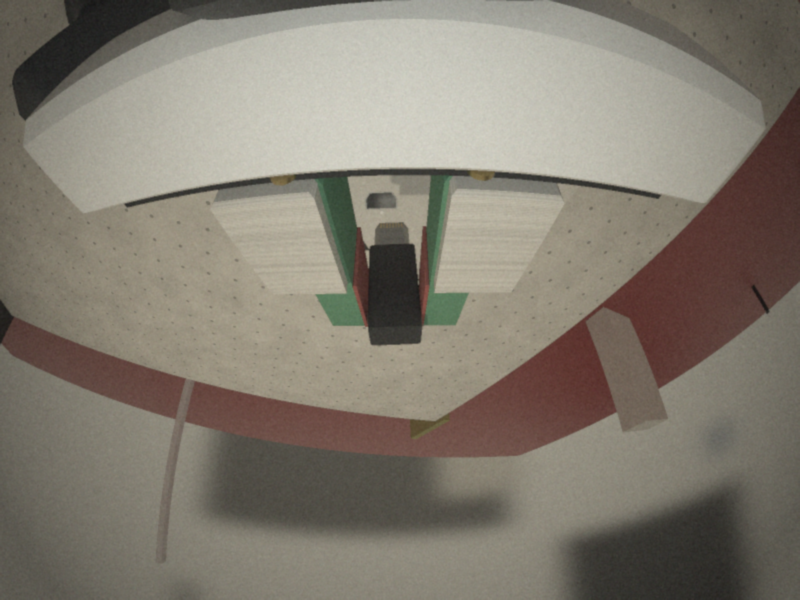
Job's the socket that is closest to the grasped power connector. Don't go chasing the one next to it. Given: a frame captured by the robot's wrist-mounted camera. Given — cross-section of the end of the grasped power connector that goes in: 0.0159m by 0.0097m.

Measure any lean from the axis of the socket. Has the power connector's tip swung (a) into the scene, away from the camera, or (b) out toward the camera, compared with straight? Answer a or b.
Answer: b
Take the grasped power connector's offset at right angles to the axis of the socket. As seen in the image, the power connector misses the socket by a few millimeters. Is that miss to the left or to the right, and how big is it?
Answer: To the right, 5.4 mm
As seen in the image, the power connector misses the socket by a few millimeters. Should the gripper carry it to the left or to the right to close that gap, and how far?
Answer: To the left, 5.4 mm
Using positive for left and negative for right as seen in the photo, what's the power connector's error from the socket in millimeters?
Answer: -5.4 mm
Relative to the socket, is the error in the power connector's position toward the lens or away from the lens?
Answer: Toward the lens
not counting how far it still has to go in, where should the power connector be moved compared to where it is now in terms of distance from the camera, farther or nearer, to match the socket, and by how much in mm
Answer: farther, 2.9 mm
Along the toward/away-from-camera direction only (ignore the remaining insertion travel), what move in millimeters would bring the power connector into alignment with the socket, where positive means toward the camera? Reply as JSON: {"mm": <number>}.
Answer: {"mm": -2.9}
